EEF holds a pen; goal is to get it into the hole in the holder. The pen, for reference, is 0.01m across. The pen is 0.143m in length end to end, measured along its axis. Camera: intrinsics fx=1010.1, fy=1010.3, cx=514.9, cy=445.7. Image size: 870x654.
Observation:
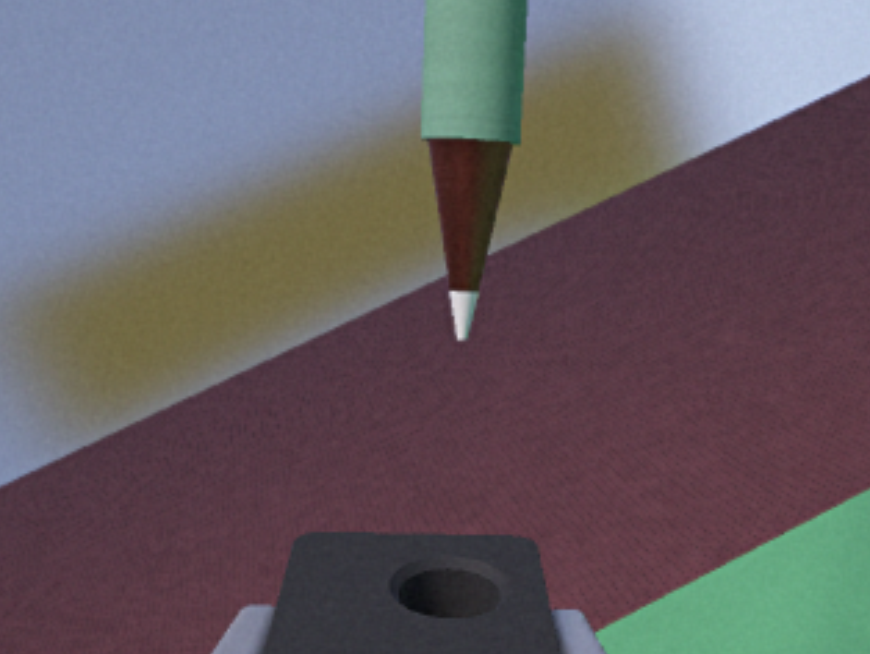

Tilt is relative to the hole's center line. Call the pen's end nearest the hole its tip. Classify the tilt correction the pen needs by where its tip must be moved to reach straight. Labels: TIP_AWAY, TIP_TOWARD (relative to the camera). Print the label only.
TIP_AWAY
